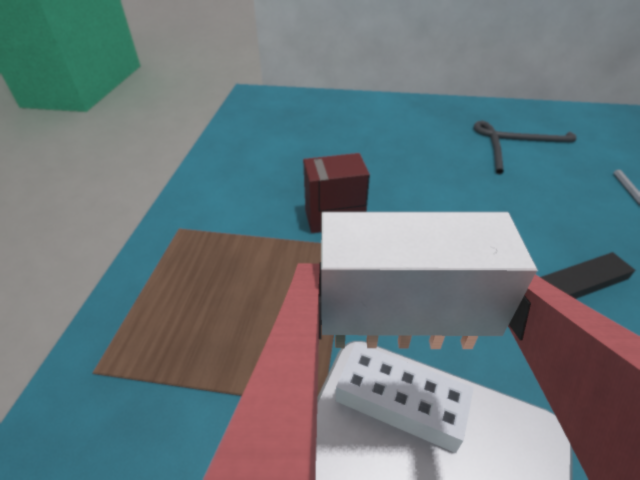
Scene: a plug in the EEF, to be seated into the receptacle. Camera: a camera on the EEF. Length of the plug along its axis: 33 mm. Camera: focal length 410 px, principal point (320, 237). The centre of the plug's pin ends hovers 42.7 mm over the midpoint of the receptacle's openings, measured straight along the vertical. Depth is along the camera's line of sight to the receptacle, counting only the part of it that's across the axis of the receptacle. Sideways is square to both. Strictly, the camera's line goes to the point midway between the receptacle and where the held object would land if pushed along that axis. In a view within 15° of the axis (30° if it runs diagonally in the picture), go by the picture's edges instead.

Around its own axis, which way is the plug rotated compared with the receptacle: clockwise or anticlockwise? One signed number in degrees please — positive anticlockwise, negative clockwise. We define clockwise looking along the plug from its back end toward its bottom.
24
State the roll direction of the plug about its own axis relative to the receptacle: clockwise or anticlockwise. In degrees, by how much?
anticlockwise, 24°
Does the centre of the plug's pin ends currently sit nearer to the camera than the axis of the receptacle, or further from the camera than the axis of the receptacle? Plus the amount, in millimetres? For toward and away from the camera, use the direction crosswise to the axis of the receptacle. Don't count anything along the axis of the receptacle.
nearer, 8.2 mm
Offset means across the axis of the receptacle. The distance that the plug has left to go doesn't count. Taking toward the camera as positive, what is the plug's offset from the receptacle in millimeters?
8.2 mm
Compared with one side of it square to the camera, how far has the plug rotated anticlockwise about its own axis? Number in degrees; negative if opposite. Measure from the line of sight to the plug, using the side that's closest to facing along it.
18
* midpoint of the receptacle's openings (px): (404, 387)
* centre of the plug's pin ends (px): (400, 331)
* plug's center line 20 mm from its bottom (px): (412, 280)
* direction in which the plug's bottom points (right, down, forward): [0.01, 0.73, 0.69]
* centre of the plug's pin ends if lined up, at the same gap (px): (425, 312)
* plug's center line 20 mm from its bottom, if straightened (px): (412, 281)
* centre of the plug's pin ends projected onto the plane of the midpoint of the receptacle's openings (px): (384, 404)
